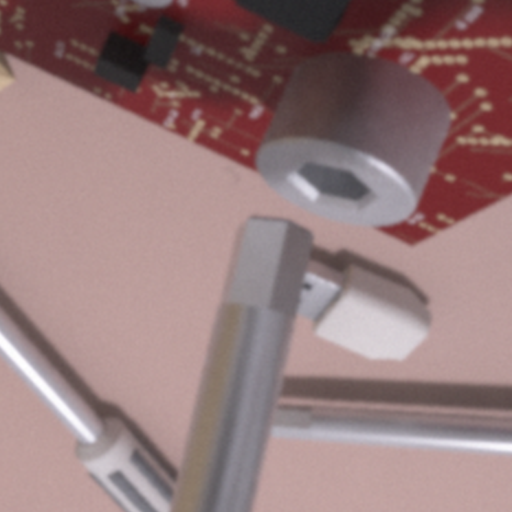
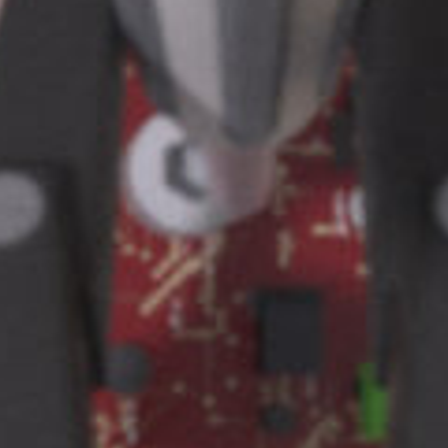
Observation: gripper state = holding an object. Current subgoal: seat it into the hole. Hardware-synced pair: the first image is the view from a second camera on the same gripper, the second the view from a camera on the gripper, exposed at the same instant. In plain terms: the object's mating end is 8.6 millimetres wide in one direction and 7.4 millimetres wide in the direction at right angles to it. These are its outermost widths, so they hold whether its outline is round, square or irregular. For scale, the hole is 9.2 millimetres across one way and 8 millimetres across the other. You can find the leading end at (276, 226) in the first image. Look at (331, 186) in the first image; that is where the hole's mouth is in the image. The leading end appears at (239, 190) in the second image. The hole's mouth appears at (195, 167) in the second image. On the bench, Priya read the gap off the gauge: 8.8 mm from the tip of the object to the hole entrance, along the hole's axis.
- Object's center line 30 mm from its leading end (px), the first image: (214, 494)
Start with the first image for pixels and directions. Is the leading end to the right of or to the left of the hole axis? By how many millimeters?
Left, 3.8 mm
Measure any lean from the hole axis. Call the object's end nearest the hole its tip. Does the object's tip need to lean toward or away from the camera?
It needs to lean away from the camera.
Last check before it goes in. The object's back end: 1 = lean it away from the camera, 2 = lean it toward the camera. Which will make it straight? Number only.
2
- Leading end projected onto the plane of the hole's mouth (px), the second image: (227, 196)
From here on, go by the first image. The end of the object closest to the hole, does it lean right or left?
It leans left.
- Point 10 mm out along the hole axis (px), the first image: (298, 263)
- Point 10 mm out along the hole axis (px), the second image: (207, 159)
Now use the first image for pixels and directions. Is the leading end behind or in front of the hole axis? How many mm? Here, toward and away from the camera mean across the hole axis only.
In front, 4.9 mm
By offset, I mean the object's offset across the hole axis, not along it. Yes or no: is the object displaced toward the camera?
Yes
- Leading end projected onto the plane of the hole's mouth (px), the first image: (307, 157)
